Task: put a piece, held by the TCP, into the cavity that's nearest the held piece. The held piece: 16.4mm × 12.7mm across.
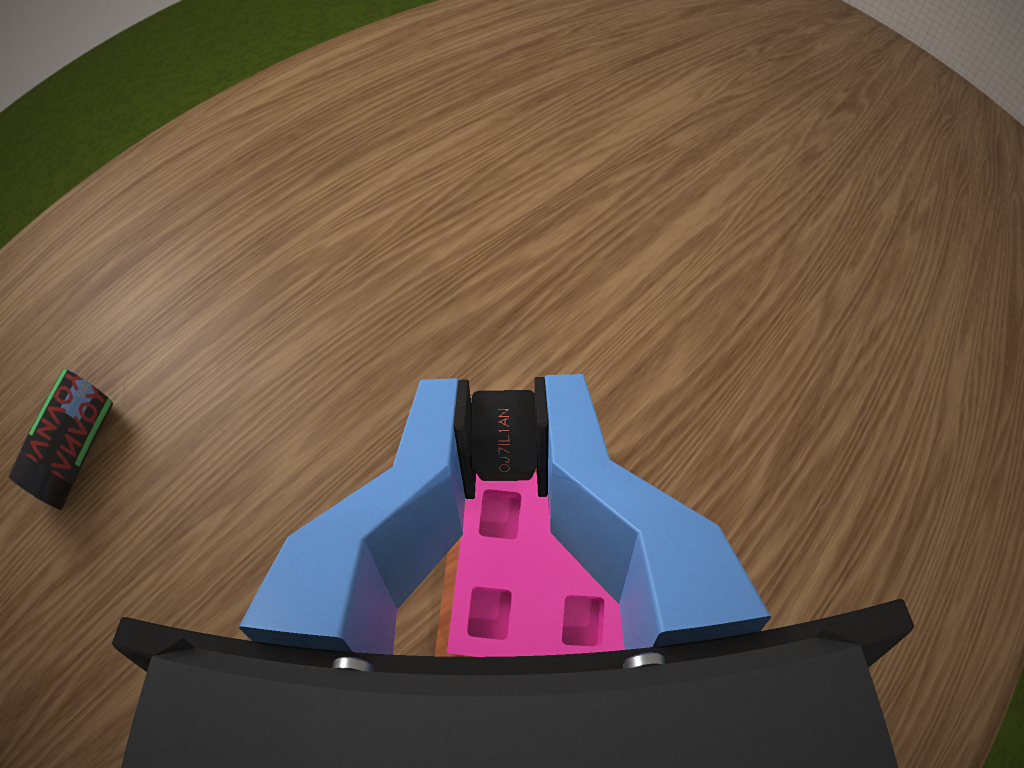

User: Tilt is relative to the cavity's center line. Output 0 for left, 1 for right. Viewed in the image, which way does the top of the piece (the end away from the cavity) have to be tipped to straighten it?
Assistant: 1
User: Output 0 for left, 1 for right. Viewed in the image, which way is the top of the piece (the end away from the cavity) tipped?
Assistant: 0
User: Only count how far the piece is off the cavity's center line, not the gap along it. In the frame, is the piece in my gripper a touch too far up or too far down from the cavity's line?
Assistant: down
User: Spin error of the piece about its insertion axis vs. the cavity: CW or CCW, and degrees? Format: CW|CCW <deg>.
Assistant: CCW 7
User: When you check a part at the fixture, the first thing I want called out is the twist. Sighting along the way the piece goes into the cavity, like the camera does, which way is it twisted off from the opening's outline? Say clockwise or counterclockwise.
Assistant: counterclockwise
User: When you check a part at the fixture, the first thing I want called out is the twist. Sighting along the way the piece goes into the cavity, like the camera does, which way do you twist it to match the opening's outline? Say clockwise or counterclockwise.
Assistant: clockwise
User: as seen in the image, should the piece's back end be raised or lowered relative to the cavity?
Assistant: it should be raised.
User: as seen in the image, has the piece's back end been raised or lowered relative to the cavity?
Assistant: it's been lowered.
